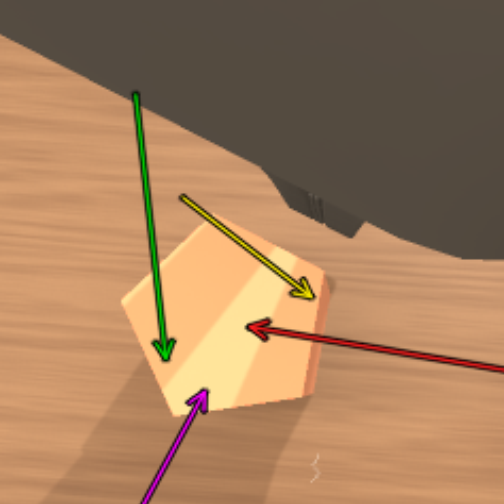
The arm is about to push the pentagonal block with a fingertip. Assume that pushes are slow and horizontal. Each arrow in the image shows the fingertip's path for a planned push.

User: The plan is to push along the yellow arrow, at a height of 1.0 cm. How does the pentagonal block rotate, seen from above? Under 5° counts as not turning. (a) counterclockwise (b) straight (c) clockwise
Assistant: c

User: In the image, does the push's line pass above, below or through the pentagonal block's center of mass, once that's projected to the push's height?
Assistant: Above it

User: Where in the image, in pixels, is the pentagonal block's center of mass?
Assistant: [242, 326]

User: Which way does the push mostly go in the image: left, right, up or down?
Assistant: right

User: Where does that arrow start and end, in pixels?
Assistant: From [182, 197] to [311, 296]
